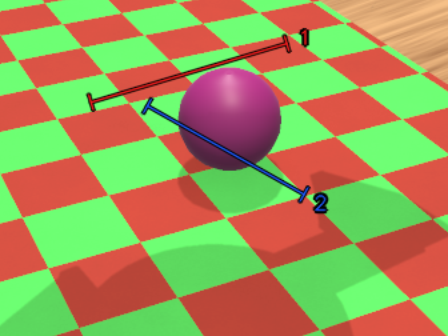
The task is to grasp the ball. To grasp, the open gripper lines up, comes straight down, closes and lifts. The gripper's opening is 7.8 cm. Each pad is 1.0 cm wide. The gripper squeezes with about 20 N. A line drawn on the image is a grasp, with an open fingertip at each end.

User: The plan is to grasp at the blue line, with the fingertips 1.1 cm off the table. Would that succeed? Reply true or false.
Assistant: true
